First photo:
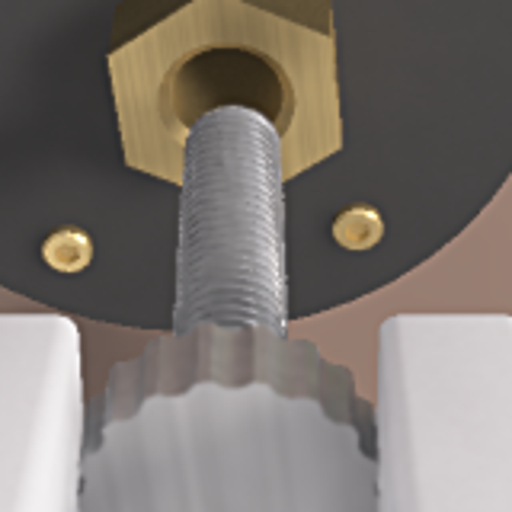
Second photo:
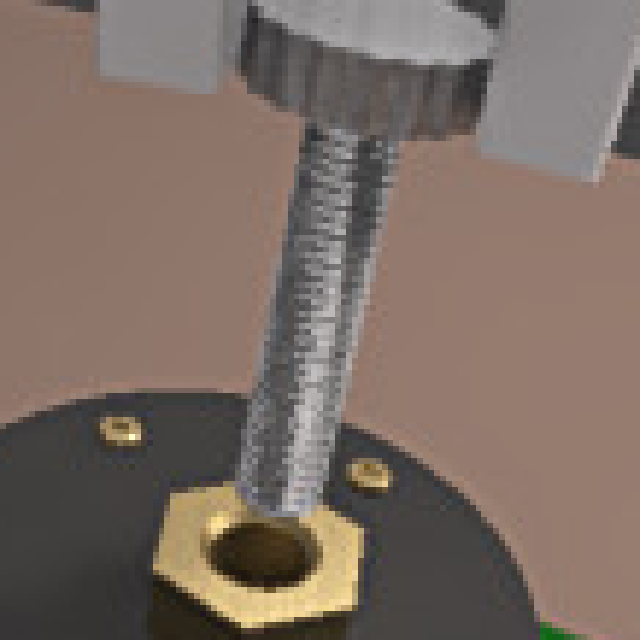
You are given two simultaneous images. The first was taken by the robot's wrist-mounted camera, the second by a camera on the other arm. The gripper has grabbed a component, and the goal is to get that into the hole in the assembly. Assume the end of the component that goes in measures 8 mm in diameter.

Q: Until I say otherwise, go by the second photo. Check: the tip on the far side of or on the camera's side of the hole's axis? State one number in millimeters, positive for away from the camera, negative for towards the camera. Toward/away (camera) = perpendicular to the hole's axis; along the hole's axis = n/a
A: 0

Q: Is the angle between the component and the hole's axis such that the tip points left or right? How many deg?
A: 2 deg left

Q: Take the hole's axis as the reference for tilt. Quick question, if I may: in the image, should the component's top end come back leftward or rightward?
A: It should come back 2° leftward.

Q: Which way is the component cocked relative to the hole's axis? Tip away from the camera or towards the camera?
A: towards

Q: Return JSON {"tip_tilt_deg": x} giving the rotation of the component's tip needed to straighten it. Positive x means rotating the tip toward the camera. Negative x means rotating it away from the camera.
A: {"tip_tilt_deg": -4}
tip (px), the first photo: (232, 147)
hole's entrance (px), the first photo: (226, 102)
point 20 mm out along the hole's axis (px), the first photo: (219, 240)
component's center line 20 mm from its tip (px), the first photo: (231, 280)
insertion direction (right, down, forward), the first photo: [0.00, -0.61, 0.79]
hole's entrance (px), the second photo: (260, 548)
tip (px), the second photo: (277, 495)
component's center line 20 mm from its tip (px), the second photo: (317, 304)
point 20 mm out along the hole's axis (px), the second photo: (290, 375)
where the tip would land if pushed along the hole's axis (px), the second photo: (267, 550)
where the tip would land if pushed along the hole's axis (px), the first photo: (234, 103)

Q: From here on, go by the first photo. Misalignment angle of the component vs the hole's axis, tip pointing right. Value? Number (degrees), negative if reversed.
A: -1

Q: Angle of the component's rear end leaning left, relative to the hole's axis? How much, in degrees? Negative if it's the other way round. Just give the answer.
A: -1

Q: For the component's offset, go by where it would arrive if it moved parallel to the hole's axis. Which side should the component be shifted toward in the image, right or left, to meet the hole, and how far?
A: Left, 1 mm

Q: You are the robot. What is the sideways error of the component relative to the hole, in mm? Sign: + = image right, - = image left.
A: +1 mm
